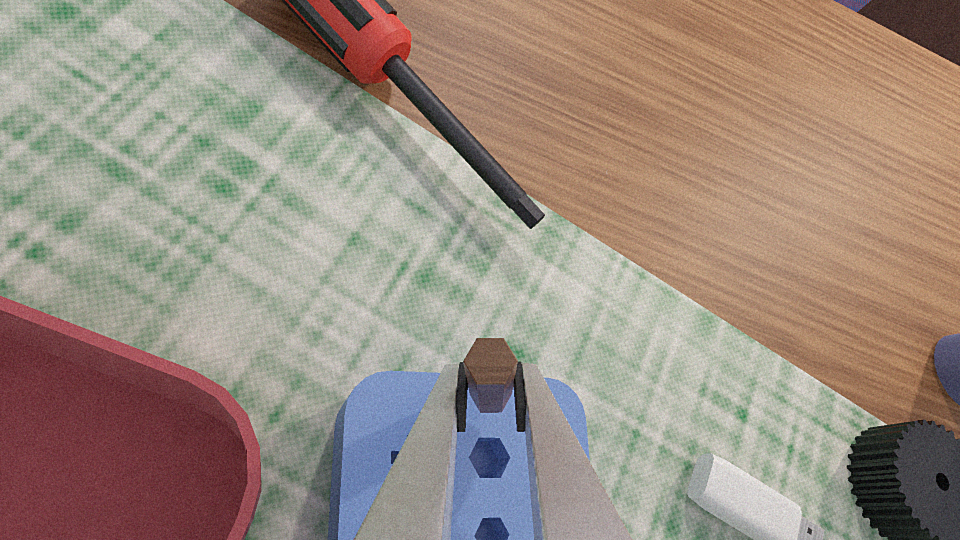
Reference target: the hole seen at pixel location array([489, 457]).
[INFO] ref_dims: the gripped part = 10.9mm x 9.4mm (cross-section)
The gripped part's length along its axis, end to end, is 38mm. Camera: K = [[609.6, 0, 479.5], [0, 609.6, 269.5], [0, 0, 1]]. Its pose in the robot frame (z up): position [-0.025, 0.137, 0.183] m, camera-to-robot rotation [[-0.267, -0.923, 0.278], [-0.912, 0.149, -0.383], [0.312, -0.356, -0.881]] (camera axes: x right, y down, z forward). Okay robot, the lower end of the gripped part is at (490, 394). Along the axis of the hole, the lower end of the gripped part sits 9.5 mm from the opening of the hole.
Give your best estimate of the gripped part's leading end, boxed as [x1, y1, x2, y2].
[470, 375, 510, 412]

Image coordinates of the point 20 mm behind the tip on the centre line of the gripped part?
(490, 378)

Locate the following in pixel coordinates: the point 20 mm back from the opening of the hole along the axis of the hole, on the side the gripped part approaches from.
(517, 450)

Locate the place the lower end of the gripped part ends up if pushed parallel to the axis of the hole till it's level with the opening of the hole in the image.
(479, 400)

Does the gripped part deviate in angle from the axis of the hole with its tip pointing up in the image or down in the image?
down

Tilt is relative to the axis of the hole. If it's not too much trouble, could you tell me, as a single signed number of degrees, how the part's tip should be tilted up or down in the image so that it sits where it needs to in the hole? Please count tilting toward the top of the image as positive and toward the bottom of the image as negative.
+7°

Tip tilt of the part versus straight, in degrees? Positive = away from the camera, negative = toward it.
+18°

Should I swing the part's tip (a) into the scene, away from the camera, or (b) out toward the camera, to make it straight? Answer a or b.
b

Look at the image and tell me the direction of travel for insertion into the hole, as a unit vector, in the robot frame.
[0.00, 0.00, -1.00]

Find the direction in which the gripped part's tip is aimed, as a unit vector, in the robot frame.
[-0.08, -0.32, -0.94]

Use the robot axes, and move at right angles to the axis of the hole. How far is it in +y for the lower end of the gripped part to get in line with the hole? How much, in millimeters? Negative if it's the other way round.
1.3

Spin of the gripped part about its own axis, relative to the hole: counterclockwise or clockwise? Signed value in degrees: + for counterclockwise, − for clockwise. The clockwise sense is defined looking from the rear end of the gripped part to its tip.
-1

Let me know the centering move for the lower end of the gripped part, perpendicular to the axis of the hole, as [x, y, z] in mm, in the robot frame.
[-14.9, 1.3, 0.0]
